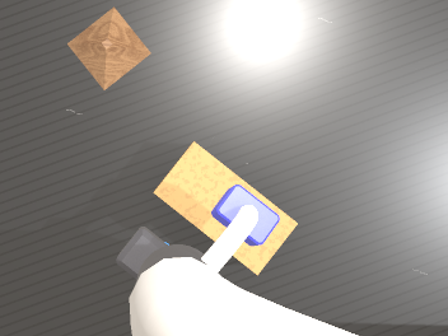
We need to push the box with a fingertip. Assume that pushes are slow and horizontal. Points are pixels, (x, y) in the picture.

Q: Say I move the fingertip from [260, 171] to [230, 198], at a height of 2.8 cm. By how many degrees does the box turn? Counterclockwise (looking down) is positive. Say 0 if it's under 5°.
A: 0
